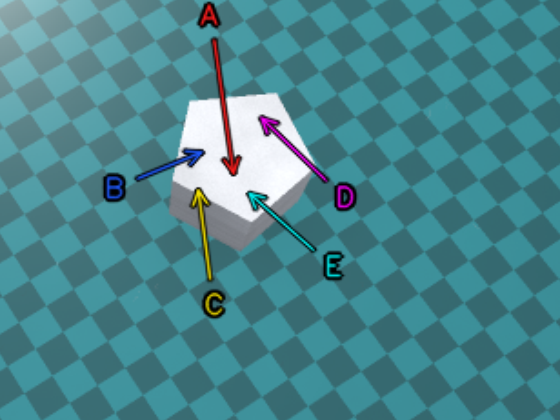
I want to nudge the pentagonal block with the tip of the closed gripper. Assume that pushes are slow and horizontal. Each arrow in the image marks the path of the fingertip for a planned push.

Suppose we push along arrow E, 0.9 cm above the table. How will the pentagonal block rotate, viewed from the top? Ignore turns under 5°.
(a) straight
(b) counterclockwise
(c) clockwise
a
